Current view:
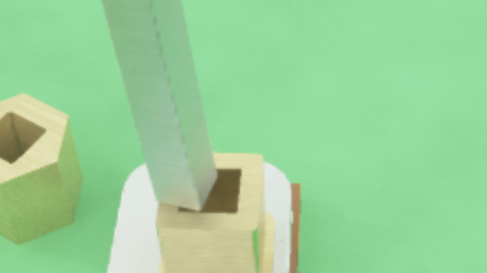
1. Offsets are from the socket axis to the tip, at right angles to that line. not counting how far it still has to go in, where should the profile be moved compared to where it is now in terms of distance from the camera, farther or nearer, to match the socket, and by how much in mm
nearer, 1 mm
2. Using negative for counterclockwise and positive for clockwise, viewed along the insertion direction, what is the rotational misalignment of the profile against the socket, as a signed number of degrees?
+16.1°
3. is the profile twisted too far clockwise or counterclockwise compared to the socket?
clockwise
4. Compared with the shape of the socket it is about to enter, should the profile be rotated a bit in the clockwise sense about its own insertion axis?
No
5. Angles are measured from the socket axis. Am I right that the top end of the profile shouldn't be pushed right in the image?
No
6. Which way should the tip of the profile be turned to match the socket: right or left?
Left
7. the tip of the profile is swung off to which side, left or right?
right
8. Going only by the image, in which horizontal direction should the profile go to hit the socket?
Rightward
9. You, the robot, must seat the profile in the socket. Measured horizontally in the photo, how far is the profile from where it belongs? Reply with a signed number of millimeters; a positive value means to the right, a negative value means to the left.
-5 mm
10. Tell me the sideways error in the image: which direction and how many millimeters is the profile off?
Left, 5 mm
